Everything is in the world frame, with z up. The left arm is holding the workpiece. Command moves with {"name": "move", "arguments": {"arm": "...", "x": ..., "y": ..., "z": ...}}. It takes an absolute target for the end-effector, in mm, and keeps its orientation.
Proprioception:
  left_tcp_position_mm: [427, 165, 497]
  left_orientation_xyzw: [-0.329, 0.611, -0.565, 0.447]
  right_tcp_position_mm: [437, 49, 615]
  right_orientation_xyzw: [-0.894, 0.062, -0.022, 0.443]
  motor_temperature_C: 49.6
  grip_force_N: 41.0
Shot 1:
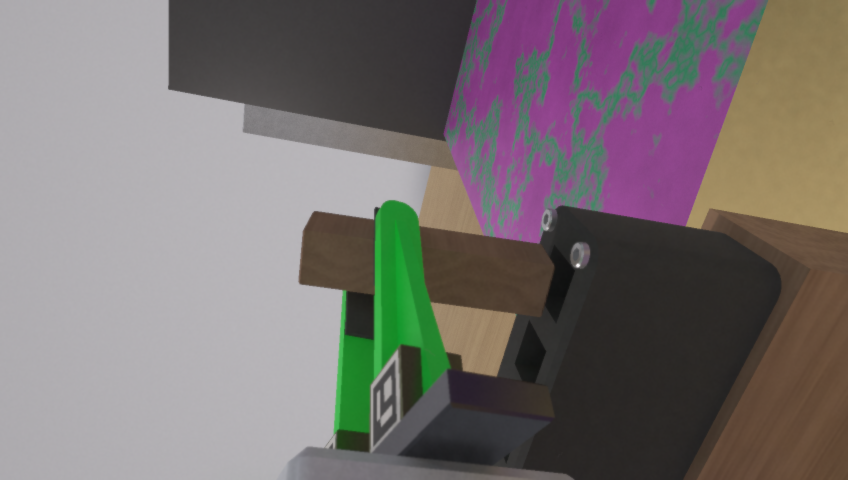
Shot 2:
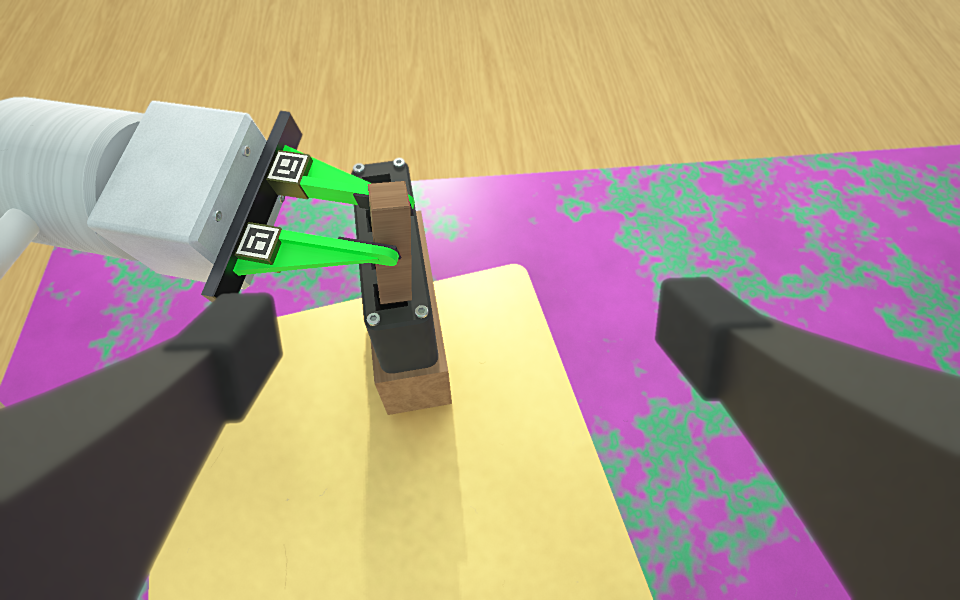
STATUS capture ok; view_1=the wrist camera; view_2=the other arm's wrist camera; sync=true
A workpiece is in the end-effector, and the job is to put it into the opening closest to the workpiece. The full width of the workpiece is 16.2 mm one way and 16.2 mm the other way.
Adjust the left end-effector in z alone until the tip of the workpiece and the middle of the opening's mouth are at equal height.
{"name": "move", "arguments": {"arm": "left", "x": 427, "y": 165, "z": 494}}
